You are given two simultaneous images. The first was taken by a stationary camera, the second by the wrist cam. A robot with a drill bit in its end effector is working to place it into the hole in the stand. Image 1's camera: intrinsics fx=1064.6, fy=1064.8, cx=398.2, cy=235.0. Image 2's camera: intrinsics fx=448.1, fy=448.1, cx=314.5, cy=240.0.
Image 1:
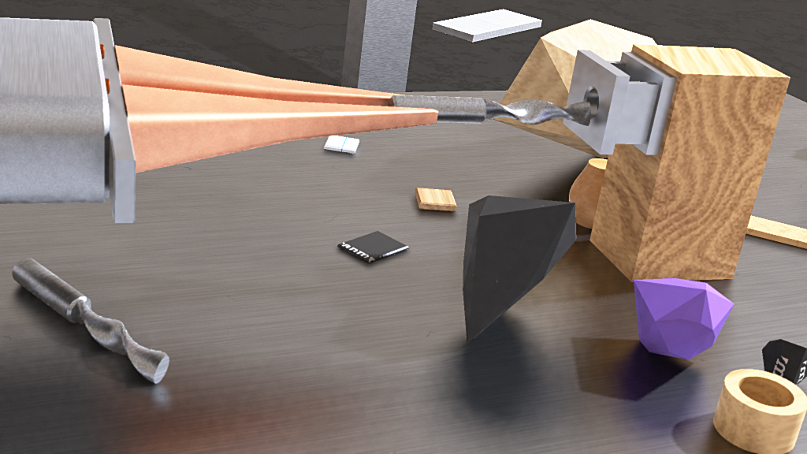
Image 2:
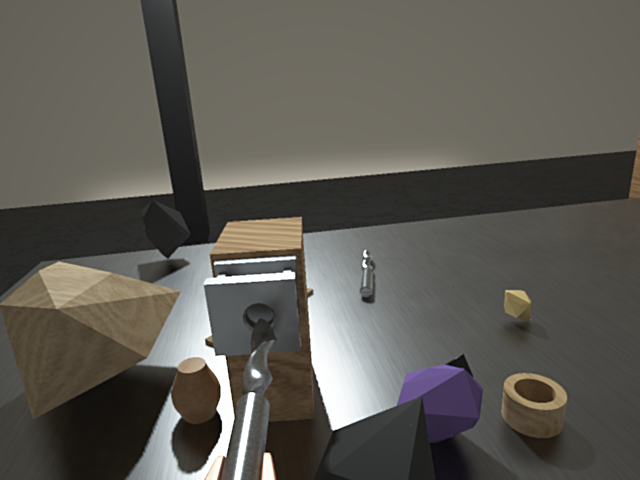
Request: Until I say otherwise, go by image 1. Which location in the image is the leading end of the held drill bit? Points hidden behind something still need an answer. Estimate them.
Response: (588,113)
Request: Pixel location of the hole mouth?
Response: (591,102)
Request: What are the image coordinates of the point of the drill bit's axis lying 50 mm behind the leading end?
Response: (466,110)
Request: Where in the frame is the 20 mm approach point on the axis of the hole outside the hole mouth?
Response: (543,101)
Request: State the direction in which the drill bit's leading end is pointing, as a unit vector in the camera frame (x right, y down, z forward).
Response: [0.95, -0.01, 0.31]
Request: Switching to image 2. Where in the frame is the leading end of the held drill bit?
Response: (265,328)
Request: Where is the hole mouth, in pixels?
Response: (259,318)
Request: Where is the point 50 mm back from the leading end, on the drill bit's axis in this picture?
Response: (250,420)
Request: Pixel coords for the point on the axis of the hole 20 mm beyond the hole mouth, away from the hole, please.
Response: (253,346)
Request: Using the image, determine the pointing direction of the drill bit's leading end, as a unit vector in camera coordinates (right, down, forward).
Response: [-0.02, -0.32, 0.95]
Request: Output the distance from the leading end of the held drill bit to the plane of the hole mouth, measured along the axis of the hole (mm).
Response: 1 mm
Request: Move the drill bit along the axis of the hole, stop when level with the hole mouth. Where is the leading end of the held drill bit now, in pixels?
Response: (266,326)
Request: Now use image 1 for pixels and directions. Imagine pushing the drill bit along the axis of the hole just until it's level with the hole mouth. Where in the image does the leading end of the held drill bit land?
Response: (591,113)
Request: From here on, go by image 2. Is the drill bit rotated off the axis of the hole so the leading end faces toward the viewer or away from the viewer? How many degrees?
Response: 0 deg
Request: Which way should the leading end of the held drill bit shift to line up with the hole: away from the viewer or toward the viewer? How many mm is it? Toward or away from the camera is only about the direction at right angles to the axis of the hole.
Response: toward, 3 mm
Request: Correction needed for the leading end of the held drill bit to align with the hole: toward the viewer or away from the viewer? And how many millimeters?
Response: toward, 3 mm
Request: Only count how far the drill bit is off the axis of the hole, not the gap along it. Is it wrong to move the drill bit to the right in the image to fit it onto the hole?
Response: Yes
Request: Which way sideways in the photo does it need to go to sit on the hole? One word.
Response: left
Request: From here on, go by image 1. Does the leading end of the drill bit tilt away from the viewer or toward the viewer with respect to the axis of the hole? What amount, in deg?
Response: 0 deg
